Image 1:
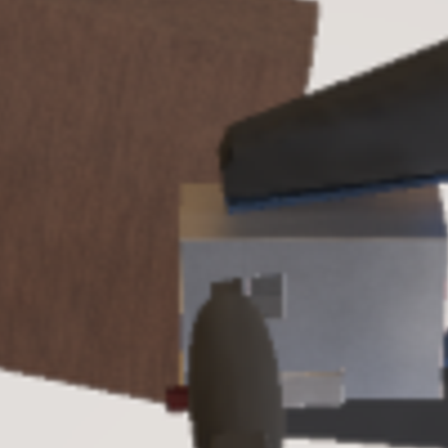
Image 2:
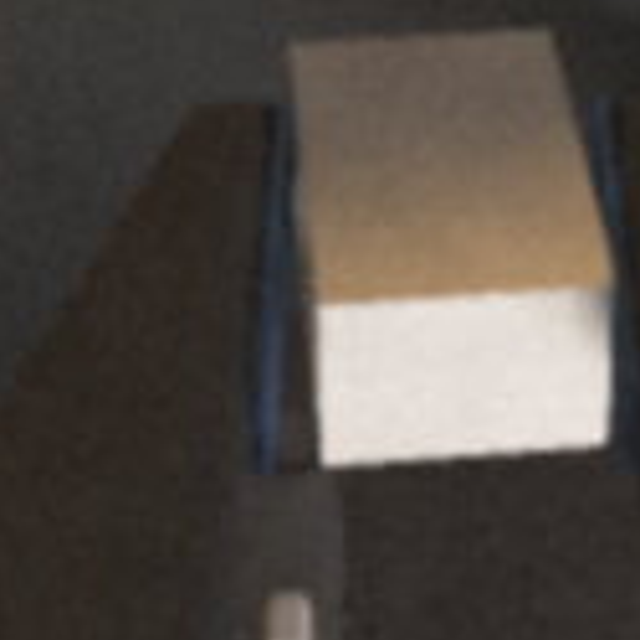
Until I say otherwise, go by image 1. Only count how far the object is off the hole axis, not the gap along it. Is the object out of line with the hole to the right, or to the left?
left
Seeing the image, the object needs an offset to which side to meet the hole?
The right
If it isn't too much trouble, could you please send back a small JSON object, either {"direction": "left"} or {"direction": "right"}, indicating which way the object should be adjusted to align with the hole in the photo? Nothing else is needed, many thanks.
{"direction": "right"}
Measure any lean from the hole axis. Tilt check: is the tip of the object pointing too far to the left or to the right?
left
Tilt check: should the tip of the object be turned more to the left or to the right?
right
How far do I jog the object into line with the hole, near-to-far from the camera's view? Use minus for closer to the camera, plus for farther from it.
+9.4 mm
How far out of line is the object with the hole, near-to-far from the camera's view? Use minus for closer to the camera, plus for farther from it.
-9.4 mm
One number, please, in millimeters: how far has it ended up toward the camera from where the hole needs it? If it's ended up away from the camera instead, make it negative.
+9.4 mm
